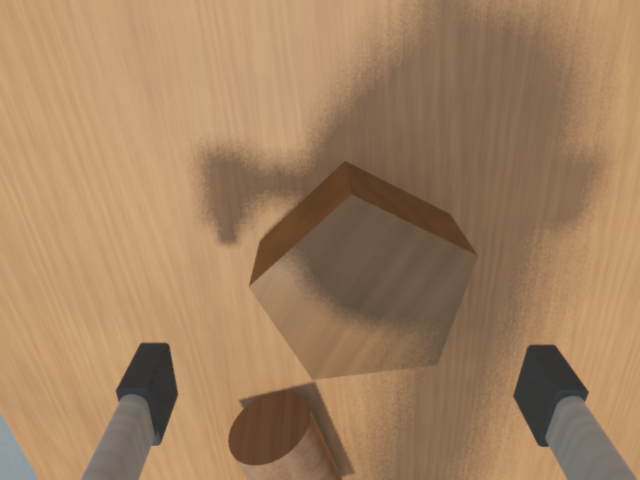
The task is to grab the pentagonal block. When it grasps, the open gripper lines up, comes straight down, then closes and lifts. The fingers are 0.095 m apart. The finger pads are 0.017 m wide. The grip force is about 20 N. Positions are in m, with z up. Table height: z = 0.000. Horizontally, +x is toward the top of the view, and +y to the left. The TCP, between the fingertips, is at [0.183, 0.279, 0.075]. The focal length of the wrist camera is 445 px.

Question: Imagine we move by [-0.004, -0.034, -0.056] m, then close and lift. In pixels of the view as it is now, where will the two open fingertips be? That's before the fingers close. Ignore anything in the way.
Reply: [302, 274] and [543, 276]

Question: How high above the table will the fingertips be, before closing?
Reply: 0.019 m

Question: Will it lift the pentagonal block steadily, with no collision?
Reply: No

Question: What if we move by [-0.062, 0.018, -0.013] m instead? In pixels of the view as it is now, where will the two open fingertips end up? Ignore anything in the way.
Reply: [161, 472] and [421, 472]

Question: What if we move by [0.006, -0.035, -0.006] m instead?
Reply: [302, 336] and [636, 338]

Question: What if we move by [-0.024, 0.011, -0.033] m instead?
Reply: [180, 355] and [441, 356]
